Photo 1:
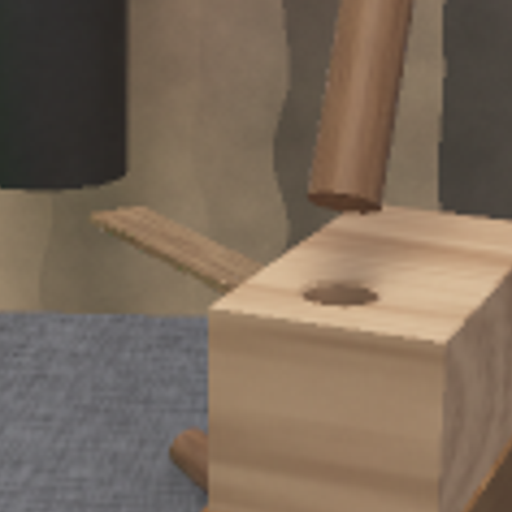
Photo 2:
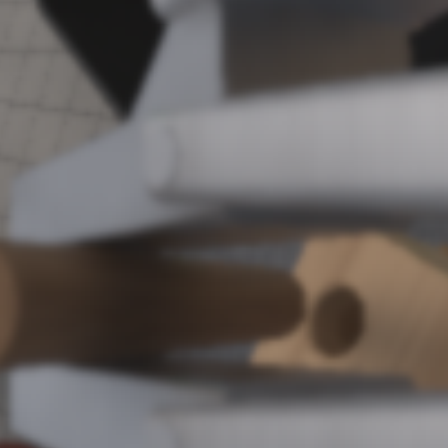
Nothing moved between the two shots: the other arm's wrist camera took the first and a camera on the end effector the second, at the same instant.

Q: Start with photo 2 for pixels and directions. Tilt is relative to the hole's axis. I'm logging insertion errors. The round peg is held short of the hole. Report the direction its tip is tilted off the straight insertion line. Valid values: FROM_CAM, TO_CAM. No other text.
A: FROM_CAM
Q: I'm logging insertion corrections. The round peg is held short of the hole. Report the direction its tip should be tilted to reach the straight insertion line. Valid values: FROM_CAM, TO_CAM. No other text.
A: TO_CAM
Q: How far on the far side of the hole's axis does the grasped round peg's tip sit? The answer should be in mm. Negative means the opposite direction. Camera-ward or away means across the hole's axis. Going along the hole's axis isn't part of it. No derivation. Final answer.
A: 0.1
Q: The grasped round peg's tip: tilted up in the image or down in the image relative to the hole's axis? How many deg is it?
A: Up, 4°
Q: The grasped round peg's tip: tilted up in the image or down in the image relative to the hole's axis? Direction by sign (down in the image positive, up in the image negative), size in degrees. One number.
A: -4
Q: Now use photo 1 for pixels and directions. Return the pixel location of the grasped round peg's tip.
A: (344,203)
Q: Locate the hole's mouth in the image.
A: (341,292)
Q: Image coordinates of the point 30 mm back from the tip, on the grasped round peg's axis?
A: (374,19)
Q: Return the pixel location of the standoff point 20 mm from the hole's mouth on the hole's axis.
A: (345,166)
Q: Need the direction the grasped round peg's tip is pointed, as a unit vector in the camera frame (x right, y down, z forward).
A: [-0.13, 0.97, -0.23]
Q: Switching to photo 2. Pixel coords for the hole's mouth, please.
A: (334,321)
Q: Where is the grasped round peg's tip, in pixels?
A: (271,303)
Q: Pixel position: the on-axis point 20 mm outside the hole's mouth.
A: (245,296)
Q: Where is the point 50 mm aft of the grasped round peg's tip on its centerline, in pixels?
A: (142,304)
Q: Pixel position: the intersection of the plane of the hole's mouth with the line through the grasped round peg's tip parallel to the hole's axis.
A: (333,321)
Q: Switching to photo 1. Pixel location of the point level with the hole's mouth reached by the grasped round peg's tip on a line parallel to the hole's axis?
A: (341,292)
